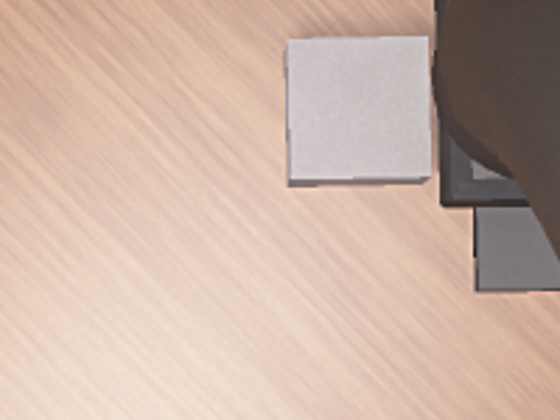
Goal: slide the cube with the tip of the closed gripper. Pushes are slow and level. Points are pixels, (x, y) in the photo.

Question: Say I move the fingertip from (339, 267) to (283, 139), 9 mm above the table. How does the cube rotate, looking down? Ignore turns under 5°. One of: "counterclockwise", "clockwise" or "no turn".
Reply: clockwise

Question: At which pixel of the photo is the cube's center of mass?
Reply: (356, 113)
